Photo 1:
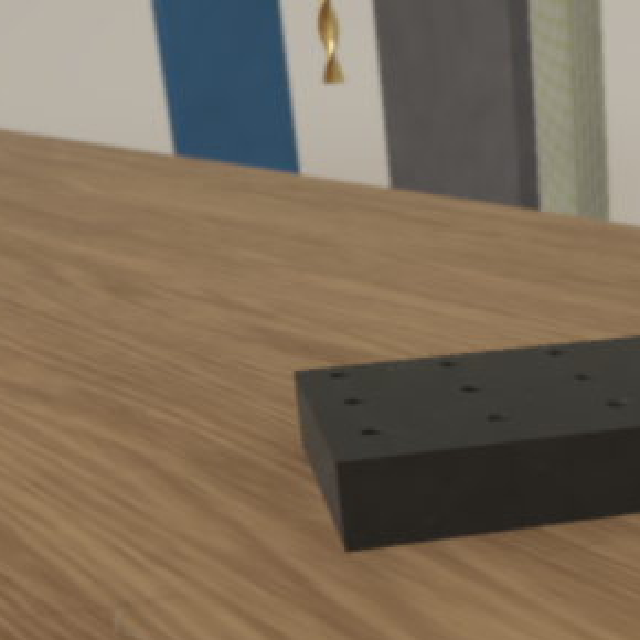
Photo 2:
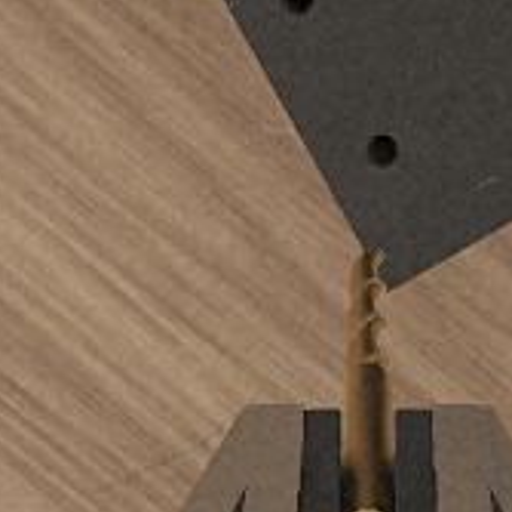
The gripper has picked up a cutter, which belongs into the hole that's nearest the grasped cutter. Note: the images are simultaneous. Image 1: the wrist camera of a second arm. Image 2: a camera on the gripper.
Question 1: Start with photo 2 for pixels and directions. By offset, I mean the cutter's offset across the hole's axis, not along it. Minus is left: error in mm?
-2.1 mm
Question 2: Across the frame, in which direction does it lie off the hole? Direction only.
left
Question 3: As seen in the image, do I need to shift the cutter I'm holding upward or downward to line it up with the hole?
downward
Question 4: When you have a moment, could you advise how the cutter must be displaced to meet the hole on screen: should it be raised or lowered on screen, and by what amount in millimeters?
Lowered, 4.4 mm
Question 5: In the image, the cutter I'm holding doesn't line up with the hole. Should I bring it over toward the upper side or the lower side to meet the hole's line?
lower
